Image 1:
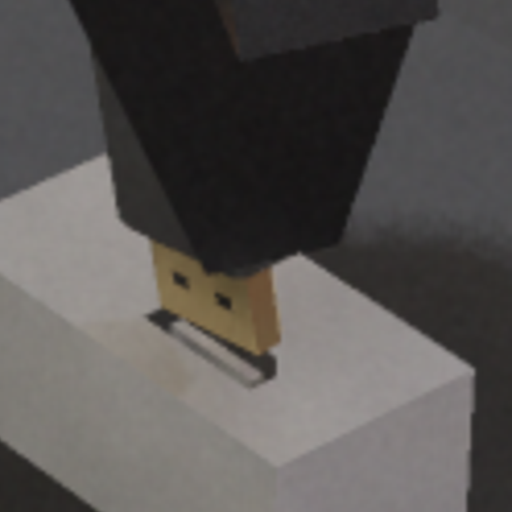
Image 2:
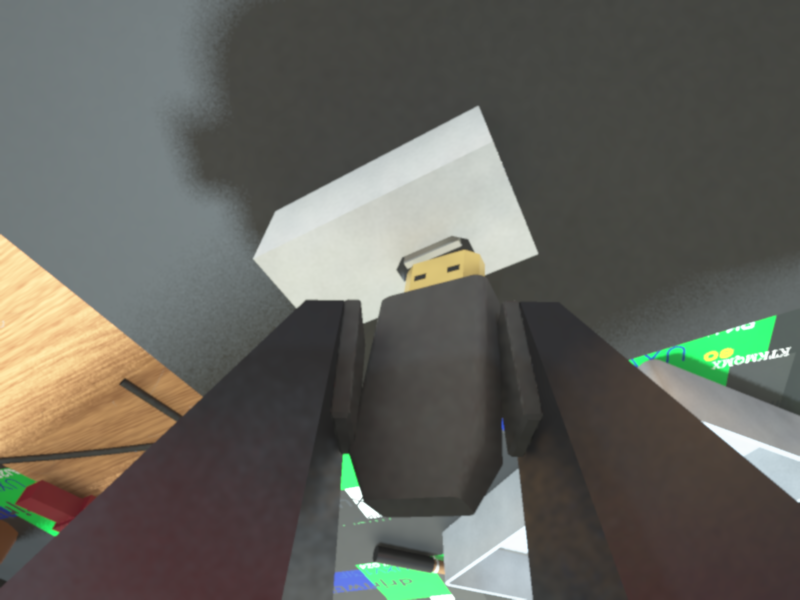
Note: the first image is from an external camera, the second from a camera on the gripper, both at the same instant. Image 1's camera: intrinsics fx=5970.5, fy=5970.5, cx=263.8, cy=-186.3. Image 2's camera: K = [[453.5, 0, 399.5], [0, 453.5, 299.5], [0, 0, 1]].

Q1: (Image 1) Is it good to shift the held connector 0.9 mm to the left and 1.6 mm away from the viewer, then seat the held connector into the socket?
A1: Not yet. Swing the held connector's tail end 9° to the right and 5° toward the viewer, pivoting on its tip. Then make that move, and push it straight in.

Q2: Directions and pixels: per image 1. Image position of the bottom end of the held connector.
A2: x=228, y=322

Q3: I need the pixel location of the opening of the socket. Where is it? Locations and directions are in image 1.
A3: x=217, y=342

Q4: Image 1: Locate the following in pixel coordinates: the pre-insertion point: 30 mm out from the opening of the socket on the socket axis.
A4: x=225, y=59

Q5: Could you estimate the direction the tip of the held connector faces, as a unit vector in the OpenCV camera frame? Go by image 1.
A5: [0.14, 0.90, 0.42]

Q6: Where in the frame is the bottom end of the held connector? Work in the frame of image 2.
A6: x=443, y=265

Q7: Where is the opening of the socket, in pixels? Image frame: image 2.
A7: x=432, y=257

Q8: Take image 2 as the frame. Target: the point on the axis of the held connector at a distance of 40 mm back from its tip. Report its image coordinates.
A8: x=419, y=491

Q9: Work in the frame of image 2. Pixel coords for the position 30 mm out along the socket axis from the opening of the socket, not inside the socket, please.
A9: x=441, y=382

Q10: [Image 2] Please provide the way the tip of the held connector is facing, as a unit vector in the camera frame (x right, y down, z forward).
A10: [0.14, -0.73, 0.67]

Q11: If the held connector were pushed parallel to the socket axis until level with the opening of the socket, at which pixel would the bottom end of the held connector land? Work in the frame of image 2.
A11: x=442, y=254

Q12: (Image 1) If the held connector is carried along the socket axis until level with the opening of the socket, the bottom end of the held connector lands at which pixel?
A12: x=227, y=353
